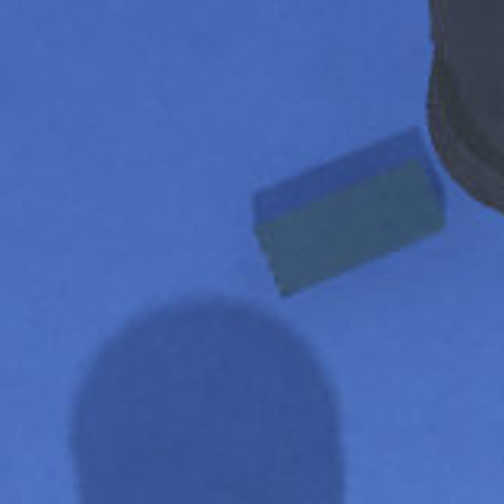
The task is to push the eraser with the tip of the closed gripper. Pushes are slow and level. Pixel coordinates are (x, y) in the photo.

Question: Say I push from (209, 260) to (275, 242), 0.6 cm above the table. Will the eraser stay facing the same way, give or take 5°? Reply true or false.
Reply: true
